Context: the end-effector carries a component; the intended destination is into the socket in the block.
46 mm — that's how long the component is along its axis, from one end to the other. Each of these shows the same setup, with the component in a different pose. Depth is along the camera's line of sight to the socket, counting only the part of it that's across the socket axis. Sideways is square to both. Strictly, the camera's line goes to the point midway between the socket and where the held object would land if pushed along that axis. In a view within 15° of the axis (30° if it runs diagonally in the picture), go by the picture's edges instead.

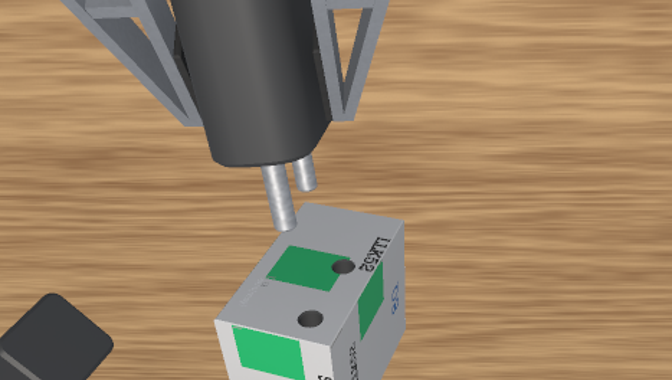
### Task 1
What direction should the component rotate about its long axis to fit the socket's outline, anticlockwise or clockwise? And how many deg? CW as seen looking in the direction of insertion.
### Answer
13.1 degrees clockwise

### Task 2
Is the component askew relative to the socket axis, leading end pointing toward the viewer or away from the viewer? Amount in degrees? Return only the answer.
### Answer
11.1 degrees toward

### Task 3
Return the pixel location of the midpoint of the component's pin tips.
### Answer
(297, 207)

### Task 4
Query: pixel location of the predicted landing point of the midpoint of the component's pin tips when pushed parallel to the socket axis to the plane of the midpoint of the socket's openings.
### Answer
(309, 295)

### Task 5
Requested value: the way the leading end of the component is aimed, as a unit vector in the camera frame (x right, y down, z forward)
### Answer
[0.11, 0.82, 0.56]

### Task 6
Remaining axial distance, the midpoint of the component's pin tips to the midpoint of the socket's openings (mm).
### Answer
23 mm

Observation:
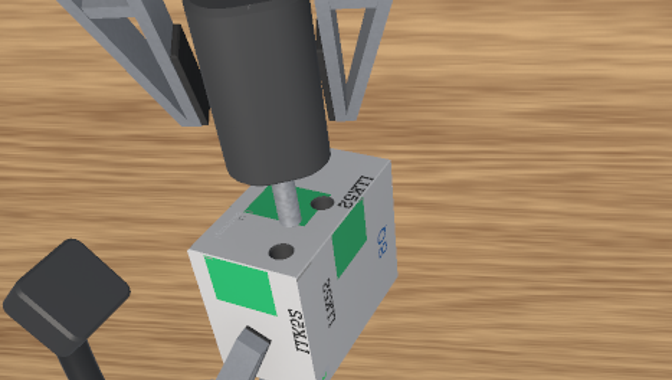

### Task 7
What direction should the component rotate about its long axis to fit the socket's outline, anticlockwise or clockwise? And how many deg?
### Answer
40.5 degrees clockwise

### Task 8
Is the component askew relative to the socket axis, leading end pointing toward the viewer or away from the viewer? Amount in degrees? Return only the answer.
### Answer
2.9 degrees away

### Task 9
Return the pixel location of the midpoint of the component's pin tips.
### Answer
(281, 194)

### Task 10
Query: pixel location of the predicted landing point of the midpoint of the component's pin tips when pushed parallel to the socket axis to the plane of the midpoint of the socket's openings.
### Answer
(290, 241)

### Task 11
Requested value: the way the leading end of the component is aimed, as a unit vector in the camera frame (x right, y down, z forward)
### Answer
[0.04, 0.65, 0.76]

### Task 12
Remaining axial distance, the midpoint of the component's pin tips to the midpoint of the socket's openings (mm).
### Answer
12 mm

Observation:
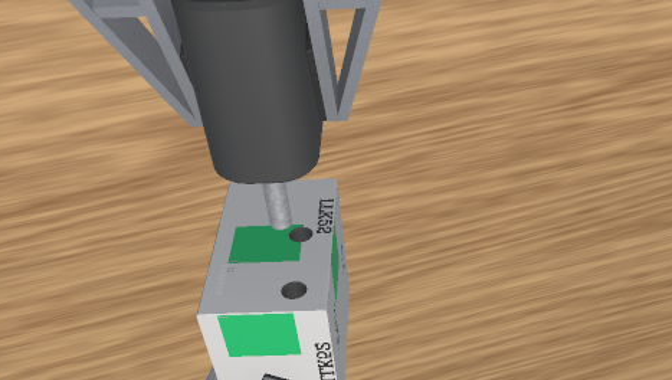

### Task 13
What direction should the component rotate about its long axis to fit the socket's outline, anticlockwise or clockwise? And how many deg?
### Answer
0.0 degrees

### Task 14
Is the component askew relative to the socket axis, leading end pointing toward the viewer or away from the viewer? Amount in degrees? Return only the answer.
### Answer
0.0 degrees

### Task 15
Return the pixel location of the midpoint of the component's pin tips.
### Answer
(286, 196)

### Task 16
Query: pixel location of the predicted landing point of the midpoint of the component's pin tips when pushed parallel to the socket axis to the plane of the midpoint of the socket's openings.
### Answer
(297, 261)

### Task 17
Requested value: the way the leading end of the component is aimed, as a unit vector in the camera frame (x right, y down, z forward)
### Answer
[0.03, 0.67, 0.74]

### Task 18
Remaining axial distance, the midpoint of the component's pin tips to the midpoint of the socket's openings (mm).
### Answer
18 mm

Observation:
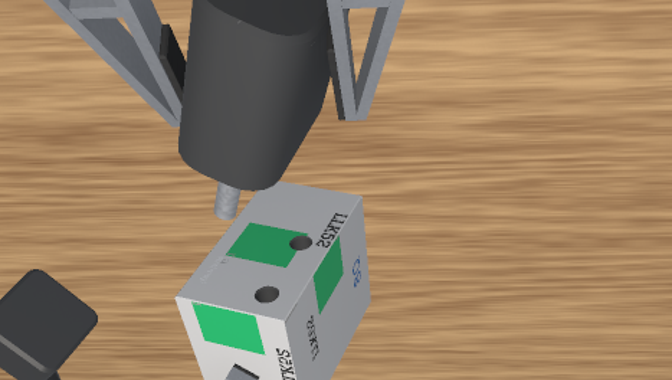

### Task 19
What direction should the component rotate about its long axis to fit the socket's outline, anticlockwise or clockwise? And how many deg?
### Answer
4.6 degrees clockwise

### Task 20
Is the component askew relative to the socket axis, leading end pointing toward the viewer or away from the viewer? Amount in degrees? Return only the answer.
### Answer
11.2 degrees away

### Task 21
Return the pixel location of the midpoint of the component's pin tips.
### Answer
(242, 185)

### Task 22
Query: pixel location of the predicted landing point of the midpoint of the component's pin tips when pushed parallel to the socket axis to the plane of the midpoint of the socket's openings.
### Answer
(263, 275)

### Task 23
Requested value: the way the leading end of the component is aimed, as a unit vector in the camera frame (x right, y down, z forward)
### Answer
[-0.31, 0.56, 0.77]

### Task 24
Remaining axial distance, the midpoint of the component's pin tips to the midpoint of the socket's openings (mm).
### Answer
25 mm

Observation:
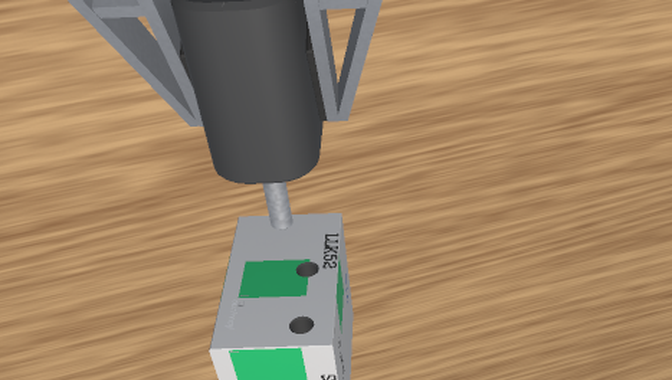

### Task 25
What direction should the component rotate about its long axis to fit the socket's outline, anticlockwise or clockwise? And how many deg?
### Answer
0.0 degrees

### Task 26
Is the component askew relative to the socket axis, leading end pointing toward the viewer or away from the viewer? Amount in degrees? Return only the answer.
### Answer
0.0 degrees

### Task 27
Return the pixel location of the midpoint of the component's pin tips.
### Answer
(286, 196)

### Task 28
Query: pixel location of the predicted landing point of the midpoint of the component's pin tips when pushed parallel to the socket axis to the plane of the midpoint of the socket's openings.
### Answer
(304, 296)

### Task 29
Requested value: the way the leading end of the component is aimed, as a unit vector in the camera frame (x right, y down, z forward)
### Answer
[0.04, 0.67, 0.74]

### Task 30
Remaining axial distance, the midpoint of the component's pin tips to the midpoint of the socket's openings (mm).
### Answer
28 mm

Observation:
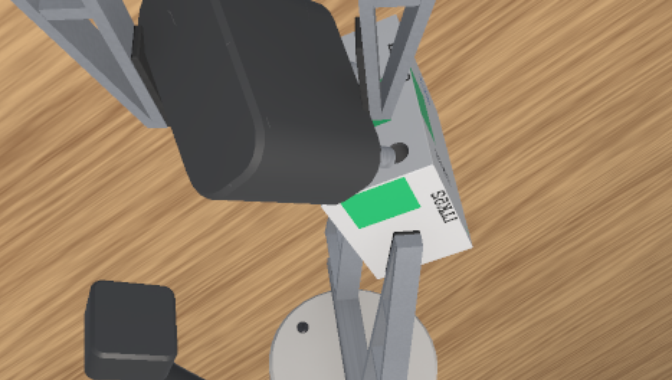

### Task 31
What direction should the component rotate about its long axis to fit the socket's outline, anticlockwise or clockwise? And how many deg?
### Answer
0.3 degrees anticlockwise

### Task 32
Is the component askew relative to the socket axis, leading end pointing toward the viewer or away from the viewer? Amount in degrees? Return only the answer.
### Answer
17.5 degrees away

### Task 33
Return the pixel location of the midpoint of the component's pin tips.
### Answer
(372, 116)

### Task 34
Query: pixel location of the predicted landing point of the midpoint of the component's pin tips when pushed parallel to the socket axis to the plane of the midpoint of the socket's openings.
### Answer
(396, 159)

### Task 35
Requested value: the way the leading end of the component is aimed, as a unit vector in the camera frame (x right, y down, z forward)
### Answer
[0.57, -0.13, 0.81]

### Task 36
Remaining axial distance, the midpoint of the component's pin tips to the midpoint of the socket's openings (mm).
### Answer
15 mm

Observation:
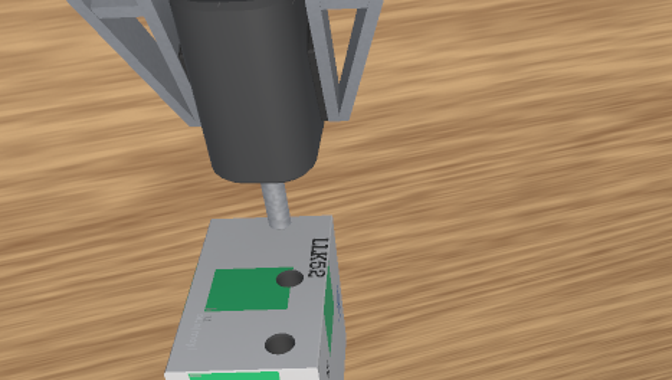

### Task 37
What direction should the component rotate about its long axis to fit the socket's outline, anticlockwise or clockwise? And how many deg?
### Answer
2.9 degrees anticlockwise

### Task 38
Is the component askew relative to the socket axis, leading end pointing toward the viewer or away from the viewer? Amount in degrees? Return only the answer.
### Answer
3.1 degrees away

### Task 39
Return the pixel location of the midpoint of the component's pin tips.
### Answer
(287, 196)

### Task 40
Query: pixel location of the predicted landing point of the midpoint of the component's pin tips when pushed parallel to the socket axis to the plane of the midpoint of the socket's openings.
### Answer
(293, 237)

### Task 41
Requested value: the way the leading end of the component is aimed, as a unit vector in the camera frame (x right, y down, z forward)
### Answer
[0.03, 0.67, 0.74]

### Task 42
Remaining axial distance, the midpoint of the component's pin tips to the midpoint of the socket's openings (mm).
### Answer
10 mm

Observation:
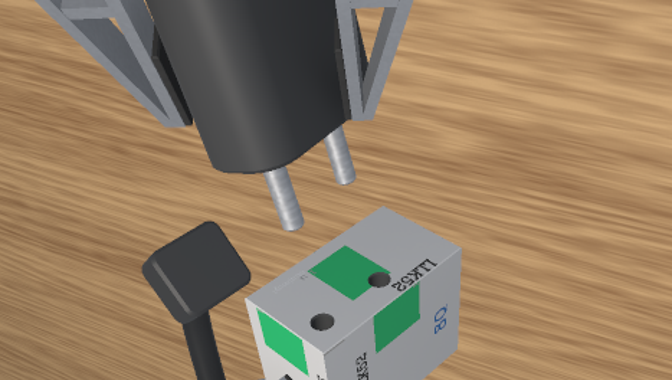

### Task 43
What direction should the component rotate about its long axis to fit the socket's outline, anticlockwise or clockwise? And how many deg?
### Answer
13.8 degrees clockwise

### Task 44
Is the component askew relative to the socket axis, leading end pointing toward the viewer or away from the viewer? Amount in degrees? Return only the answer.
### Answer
12.0 degrees toward

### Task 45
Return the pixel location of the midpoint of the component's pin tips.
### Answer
(321, 203)

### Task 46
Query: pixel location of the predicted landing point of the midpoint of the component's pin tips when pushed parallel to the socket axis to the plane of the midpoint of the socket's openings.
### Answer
(336, 311)

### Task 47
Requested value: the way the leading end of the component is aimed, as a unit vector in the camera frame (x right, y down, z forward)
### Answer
[0.23, 0.78, 0.59]

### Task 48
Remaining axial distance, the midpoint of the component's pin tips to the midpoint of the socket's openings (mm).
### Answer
31 mm
